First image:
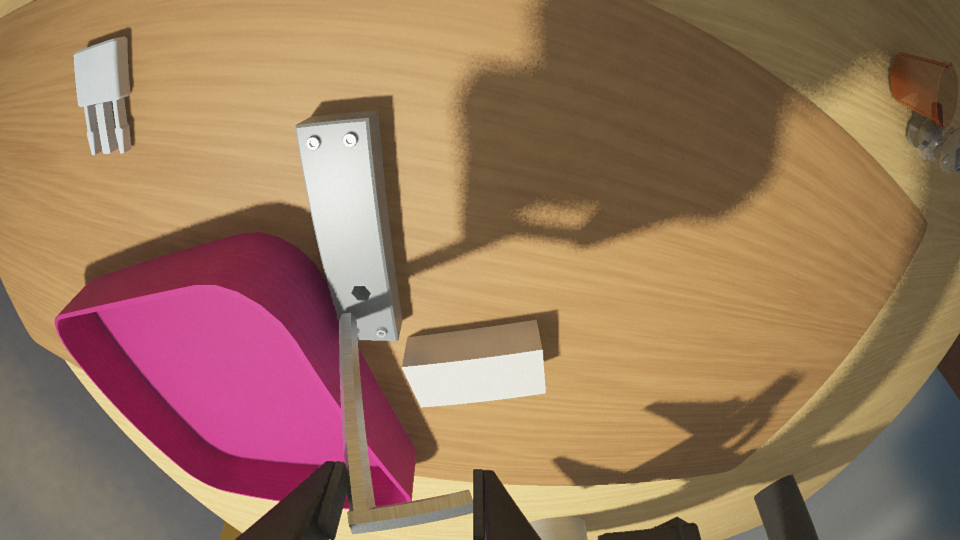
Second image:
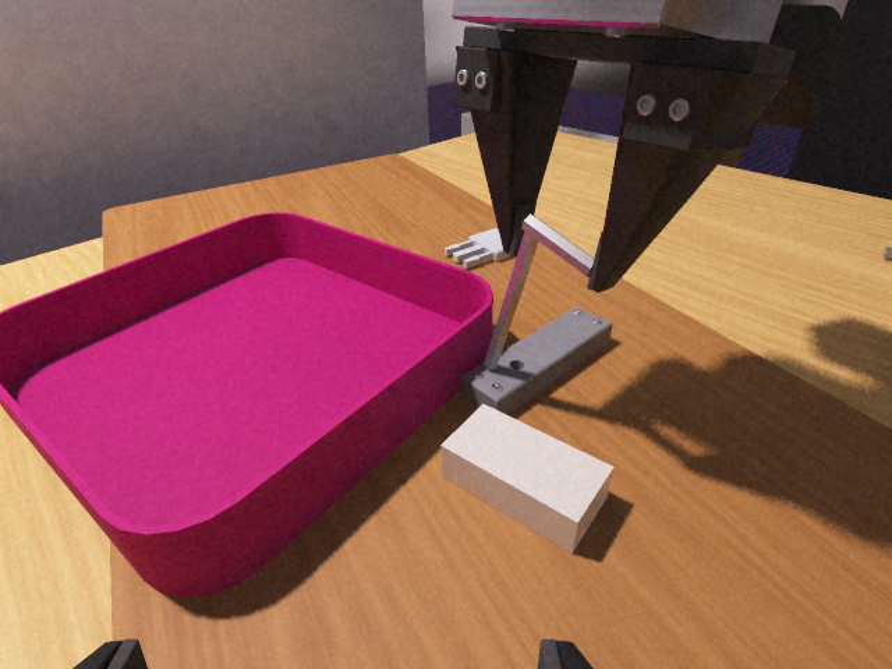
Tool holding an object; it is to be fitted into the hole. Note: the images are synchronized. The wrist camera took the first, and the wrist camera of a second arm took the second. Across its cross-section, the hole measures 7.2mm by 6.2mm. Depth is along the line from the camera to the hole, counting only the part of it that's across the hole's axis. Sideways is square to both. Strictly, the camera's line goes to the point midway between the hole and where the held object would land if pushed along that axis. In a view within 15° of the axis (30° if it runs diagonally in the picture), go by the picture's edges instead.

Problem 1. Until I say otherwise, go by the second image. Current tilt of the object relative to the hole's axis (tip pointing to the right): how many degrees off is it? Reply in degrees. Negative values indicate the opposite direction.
-11
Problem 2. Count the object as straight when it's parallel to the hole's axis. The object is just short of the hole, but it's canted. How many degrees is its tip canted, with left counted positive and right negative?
+11°
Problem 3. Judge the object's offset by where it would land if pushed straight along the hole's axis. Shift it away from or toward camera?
Away
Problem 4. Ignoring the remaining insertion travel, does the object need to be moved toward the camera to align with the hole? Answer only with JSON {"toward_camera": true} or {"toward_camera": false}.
{"toward_camera": false}
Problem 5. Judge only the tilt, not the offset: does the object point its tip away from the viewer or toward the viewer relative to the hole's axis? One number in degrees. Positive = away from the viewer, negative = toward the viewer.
11
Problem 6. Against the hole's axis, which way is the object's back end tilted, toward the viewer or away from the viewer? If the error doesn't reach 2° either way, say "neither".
Toward
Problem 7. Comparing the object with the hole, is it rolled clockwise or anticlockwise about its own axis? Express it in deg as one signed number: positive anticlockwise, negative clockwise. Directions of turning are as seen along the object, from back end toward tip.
-1
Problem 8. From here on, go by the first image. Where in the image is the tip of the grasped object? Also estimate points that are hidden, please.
(347, 318)
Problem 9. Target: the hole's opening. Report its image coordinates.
(361, 293)
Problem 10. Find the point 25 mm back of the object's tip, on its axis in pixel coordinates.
(349, 371)
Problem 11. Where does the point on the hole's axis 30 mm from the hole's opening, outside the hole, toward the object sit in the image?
(337, 358)
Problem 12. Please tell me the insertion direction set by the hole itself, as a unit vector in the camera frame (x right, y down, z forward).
[0.00, -0.56, 0.83]
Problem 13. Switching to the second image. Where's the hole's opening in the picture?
(516, 364)
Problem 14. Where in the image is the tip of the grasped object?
(490, 364)
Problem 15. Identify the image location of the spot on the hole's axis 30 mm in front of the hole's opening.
(520, 306)
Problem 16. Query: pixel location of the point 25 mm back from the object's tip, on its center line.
(503, 325)
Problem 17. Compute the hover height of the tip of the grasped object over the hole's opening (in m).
0.002
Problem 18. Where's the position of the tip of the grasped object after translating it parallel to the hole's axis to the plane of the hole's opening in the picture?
(490, 368)
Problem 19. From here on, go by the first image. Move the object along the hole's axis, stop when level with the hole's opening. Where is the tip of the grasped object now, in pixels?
(349, 315)
